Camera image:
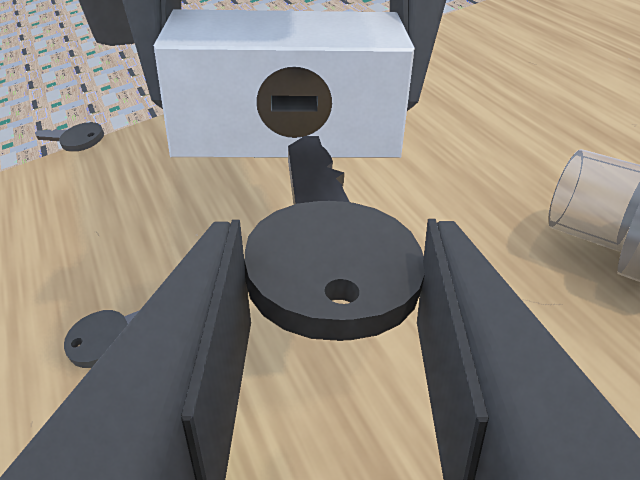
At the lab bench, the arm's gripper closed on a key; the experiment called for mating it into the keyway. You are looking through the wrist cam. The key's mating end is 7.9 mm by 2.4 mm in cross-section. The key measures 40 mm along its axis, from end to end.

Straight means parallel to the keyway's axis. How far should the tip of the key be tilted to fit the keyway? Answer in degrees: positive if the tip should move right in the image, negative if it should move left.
+4°
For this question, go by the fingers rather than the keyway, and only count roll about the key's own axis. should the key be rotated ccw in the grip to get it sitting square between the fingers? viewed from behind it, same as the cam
yes
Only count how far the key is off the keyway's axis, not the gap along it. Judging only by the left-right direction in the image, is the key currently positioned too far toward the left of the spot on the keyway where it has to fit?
No
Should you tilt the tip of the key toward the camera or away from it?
away
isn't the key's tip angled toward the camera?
yes
